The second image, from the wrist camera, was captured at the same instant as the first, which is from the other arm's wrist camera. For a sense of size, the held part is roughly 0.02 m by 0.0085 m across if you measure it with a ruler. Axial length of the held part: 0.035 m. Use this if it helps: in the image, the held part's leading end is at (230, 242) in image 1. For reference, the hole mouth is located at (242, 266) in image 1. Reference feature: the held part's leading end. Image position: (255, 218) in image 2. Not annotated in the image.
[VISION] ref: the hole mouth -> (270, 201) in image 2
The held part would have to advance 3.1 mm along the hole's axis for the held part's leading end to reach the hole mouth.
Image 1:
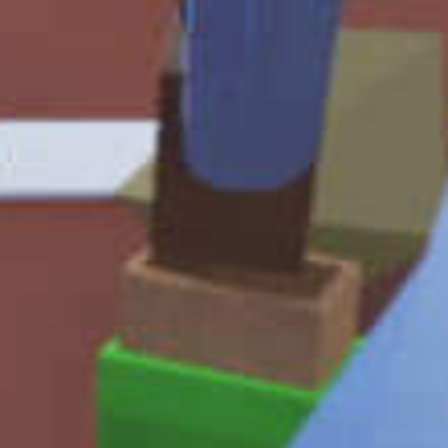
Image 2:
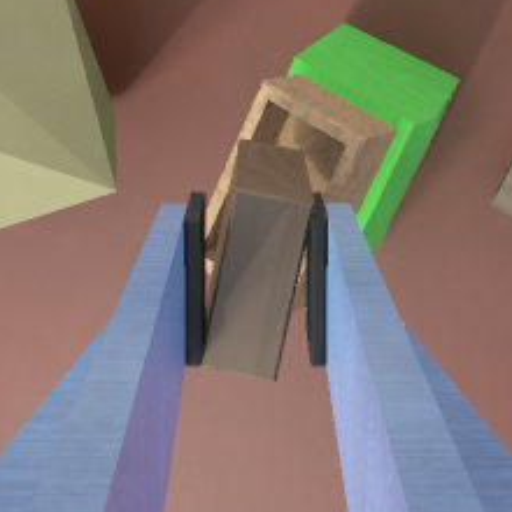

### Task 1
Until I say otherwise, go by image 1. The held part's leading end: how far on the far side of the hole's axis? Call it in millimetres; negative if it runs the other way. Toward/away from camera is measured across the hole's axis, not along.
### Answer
0
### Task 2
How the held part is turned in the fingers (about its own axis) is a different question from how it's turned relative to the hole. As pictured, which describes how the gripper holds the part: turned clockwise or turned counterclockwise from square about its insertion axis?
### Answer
It's held turned clockwise from square.
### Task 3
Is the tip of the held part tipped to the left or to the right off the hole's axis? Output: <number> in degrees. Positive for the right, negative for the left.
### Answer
-1
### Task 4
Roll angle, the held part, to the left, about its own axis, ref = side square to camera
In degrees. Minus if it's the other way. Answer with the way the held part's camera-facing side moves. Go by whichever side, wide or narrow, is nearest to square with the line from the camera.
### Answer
4
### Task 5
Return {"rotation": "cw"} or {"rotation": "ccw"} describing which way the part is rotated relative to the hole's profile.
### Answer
{"rotation": "ccw"}
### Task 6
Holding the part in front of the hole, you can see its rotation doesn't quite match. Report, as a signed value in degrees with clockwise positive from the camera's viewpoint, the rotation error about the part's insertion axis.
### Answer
-14 degrees
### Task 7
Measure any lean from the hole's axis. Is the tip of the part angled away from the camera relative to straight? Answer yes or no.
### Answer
yes
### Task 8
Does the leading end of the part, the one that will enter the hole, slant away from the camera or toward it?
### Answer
away
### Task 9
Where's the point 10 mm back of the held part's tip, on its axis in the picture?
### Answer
(235, 193)
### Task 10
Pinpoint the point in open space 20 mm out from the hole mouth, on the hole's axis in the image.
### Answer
(252, 125)
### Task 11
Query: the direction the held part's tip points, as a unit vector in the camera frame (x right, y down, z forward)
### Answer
[-0.17, 0.68, 0.71]
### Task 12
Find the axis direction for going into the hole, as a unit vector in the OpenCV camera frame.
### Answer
[-0.11, 0.94, 0.33]
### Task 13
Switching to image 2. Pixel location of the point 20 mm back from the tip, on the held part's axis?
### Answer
(255, 253)
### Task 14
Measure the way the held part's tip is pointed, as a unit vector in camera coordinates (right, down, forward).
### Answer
[0.00, -0.19, 0.98]
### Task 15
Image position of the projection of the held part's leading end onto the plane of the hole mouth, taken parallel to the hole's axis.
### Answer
(266, 214)
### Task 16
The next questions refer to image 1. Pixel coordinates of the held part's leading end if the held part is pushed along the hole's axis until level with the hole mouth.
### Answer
(228, 264)
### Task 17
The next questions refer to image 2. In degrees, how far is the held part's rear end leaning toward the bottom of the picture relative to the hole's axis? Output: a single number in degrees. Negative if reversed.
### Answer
11
